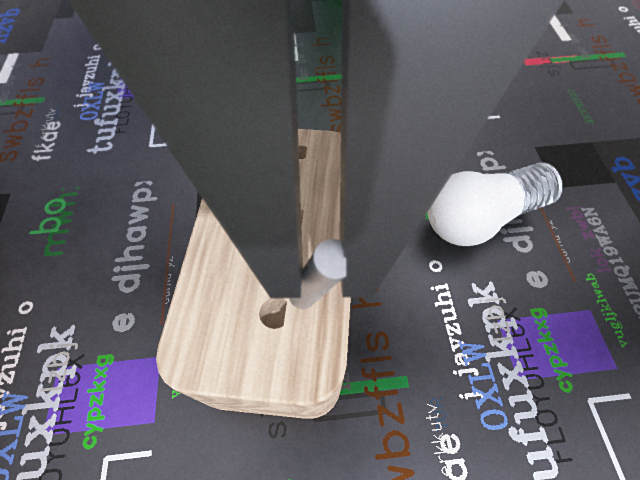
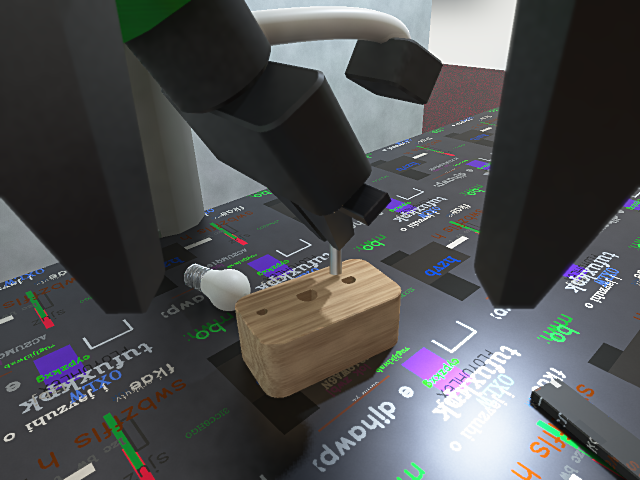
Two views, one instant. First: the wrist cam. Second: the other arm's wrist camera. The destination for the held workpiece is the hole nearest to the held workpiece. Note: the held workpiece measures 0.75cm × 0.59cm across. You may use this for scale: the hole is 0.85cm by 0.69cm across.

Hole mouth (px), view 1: [275, 312]
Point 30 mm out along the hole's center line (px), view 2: [348, 234]
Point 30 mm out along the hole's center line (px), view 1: [258, 262]
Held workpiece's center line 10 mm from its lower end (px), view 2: [335, 256]
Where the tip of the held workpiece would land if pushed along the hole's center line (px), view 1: [303, 298]
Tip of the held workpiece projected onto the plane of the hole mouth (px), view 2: [335, 276]
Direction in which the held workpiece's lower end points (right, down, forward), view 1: [-0.21, 0.32, 0.92]
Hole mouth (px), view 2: [348, 279]
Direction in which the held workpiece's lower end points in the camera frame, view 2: [0.02, 0.97, 0.23]
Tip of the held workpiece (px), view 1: [302, 295]

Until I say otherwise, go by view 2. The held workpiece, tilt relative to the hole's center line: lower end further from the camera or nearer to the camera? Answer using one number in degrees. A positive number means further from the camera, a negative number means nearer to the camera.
-16

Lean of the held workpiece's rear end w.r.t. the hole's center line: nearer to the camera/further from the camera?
Further

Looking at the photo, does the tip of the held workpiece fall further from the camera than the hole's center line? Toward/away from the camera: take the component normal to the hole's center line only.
Yes
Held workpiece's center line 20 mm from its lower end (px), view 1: [318, 277]
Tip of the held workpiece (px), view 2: [335, 273]

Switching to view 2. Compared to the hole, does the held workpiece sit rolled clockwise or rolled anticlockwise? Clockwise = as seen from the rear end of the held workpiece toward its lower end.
Anticlockwise

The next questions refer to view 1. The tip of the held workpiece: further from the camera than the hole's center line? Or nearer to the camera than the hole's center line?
Further
